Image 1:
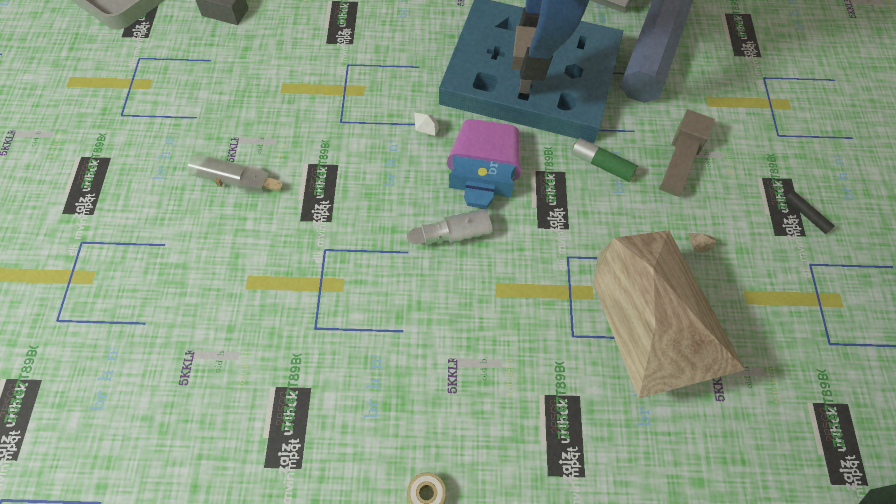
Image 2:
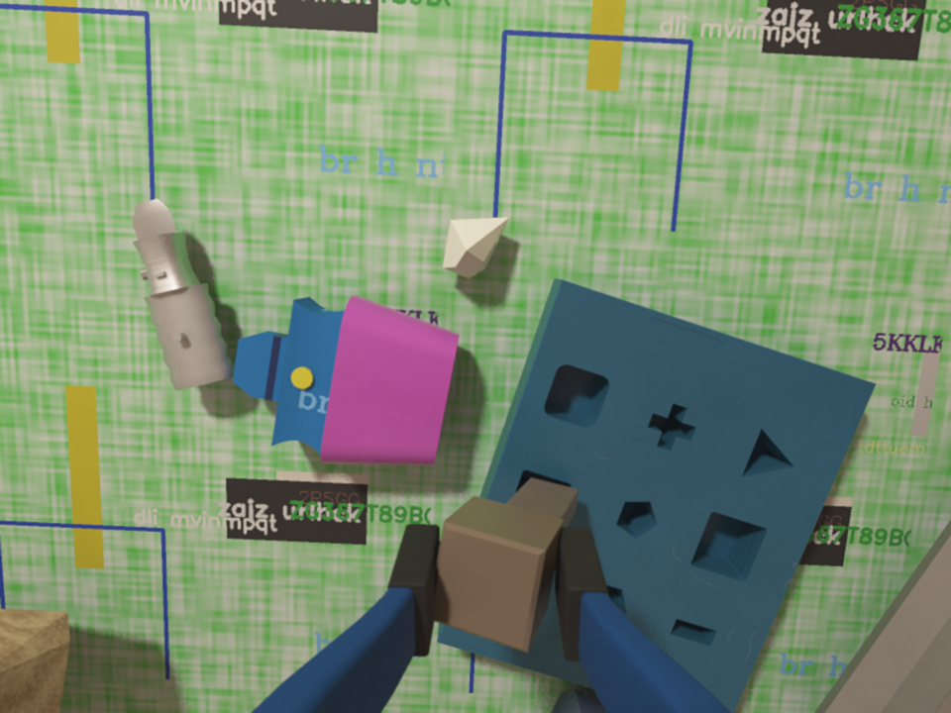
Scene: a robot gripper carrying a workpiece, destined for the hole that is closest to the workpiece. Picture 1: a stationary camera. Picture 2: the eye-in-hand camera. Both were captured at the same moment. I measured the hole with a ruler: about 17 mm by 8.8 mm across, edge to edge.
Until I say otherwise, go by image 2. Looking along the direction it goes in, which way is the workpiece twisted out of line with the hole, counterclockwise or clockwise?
It's twisted 9° counterclockwise out of line.

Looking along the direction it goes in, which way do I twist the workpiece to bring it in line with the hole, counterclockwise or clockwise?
Twist it 9° clockwise.

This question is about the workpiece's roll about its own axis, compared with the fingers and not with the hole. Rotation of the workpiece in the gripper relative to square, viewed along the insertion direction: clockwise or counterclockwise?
Clockwise

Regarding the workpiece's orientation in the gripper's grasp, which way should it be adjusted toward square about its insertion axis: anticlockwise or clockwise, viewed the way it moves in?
Anticlockwise

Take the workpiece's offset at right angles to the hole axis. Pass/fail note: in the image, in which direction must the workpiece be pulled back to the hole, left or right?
Left

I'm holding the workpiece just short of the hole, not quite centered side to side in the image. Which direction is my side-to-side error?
Rightward.

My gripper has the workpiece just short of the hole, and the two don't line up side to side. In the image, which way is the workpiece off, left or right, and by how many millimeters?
Right, 2.1 mm

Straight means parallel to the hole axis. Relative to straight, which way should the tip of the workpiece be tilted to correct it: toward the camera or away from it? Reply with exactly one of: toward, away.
toward

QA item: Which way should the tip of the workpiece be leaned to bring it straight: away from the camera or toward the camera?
The tip should be leaned 10° toward the camera.

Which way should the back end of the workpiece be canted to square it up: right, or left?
It should be canted right.
